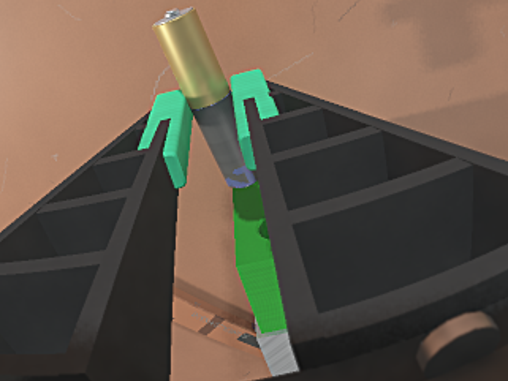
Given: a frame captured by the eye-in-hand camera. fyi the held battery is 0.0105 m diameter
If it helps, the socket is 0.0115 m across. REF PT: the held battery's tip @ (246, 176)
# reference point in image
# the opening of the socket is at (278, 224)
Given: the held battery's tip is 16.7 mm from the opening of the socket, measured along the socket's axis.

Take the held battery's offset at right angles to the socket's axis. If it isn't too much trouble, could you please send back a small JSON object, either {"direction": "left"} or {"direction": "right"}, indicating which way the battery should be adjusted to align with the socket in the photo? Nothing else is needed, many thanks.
{"direction": "right"}

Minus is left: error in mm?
-4.7 mm

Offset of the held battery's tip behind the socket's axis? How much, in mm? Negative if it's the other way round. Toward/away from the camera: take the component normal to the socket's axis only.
0.8

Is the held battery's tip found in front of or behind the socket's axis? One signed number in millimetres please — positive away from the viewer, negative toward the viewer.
0.8

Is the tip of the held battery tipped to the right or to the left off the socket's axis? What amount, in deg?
8° right

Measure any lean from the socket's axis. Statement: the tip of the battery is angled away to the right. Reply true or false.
true
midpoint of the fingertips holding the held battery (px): (211, 95)
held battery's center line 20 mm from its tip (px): (214, 109)
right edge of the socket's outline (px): (299, 218)
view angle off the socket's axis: 53°
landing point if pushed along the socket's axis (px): (261, 227)
